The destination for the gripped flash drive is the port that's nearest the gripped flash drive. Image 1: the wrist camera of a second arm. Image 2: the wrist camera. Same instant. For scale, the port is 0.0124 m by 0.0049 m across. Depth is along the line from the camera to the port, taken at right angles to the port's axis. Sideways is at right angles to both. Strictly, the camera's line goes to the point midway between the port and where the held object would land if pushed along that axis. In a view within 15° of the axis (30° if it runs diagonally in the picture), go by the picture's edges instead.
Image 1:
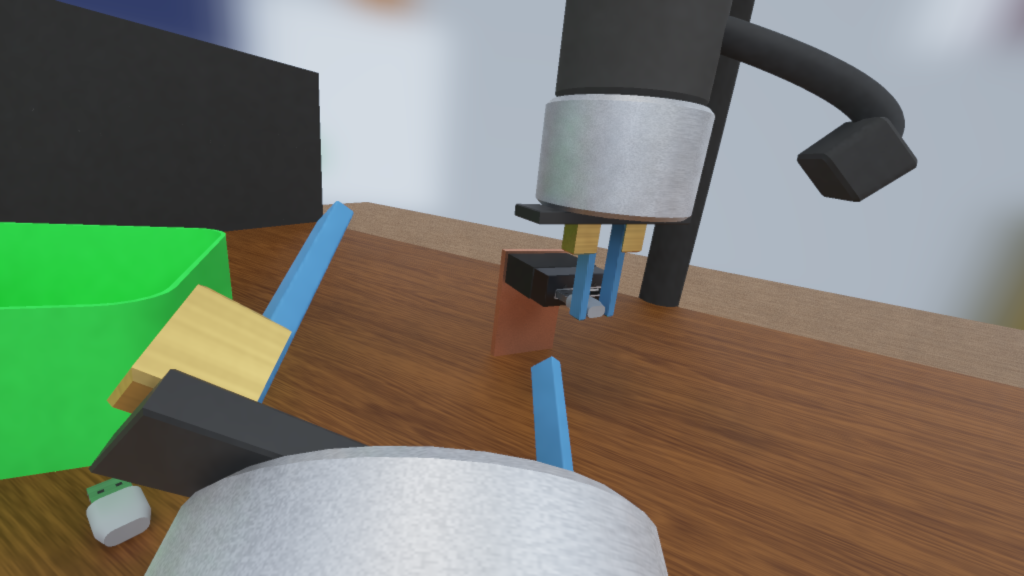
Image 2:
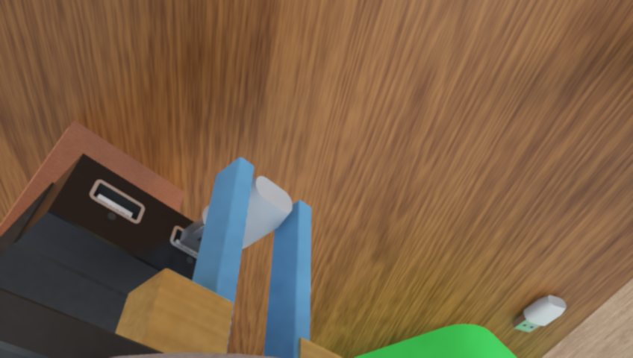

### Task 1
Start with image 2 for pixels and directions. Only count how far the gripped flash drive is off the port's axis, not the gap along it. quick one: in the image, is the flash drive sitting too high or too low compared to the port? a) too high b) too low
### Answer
b
